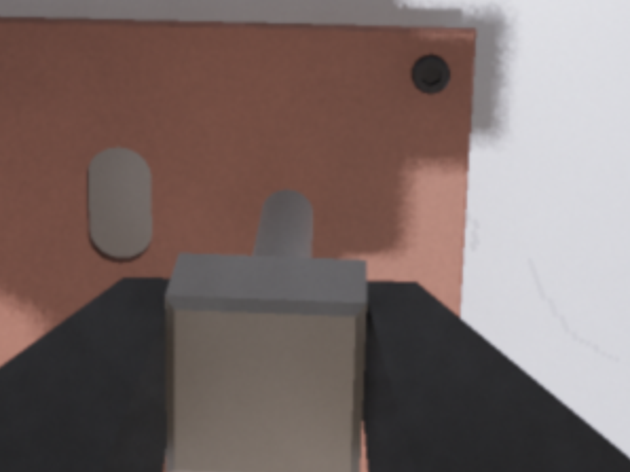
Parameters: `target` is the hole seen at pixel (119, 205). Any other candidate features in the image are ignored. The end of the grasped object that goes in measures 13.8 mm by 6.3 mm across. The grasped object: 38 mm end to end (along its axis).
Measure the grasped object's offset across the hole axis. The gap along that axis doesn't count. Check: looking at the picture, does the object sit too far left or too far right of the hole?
Too far right
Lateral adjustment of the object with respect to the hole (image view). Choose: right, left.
Left
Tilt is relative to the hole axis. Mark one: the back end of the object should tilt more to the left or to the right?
right
